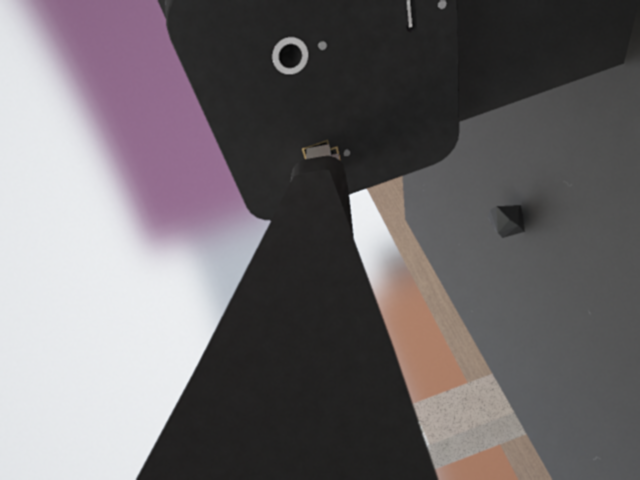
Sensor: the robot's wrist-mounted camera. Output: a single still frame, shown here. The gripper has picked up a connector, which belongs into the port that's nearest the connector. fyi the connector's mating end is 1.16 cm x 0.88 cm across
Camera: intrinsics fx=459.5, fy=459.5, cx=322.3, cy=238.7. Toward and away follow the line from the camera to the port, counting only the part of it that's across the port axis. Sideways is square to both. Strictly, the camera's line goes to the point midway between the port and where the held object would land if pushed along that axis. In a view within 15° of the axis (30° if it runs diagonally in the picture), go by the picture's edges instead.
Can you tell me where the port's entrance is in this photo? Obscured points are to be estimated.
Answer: (319, 162)
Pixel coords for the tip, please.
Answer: (321, 164)
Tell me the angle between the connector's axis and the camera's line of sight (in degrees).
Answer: 24°
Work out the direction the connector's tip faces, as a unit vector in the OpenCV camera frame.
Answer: [0.00, -0.55, 0.83]
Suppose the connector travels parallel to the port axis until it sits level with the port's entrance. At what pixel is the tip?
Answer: (318, 158)
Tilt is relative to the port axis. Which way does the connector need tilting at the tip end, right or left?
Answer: Left
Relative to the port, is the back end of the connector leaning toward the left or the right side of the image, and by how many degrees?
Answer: Toward the left side, 11 degrees
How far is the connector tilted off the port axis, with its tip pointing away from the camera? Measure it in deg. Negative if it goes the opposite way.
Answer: 13
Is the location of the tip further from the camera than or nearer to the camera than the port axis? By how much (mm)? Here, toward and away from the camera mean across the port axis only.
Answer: Nearer, 1.1 mm
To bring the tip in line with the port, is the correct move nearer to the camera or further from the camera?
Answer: Further
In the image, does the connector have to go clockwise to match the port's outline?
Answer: No.
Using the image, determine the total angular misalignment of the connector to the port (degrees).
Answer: 17°
